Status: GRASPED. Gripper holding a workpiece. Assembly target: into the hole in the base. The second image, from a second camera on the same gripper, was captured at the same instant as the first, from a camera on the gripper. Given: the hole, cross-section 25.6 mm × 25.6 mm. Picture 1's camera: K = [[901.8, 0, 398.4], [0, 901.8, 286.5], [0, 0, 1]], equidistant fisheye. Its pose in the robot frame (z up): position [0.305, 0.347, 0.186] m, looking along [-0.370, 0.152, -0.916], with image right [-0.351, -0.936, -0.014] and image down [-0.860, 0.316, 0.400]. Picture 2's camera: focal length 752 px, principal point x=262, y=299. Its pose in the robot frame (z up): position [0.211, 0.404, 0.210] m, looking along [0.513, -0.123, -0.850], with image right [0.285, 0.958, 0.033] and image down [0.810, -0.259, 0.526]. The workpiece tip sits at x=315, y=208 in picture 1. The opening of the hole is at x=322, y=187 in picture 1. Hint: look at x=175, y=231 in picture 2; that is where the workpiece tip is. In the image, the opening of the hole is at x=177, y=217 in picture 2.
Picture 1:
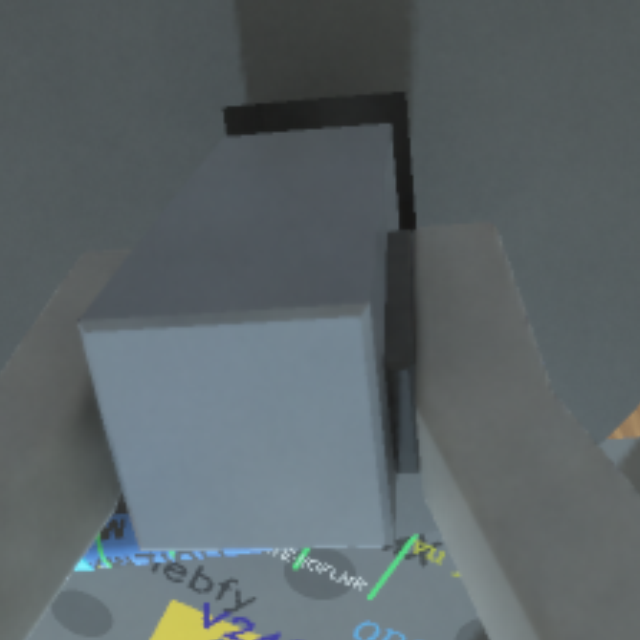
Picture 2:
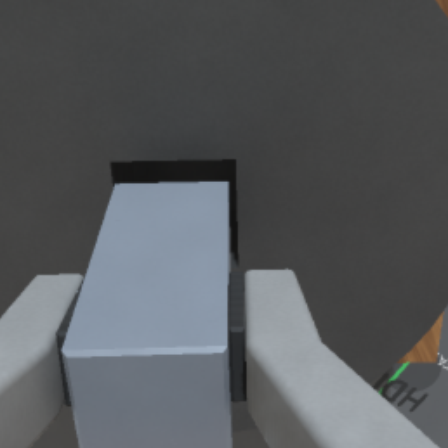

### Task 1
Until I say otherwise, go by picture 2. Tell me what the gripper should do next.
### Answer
It's lined up and straight, so slide it straight in.
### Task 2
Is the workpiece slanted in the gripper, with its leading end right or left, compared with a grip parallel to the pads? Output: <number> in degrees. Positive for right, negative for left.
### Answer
0
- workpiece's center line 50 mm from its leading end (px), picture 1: x=253, y=400
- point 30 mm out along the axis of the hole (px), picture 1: x=297, y=267
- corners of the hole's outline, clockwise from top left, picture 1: x=222, y=107, x=406, y=91, x=419, y=264, x=246, y=276
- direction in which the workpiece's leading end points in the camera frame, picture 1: [0.02, -0.40, 0.92]
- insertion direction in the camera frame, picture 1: [0.01, -0.40, 0.92]
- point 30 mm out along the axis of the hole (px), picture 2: x=166, y=289
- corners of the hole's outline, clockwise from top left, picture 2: x=109, y=161, x=235, y=159, x=238, y=268, x=123, y=270
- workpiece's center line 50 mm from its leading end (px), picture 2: x=155, y=384
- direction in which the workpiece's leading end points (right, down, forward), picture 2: [-0.04, -0.53, 0.85]
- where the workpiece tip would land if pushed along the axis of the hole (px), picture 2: x=178, y=214
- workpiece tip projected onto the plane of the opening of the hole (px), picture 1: x=321, y=190
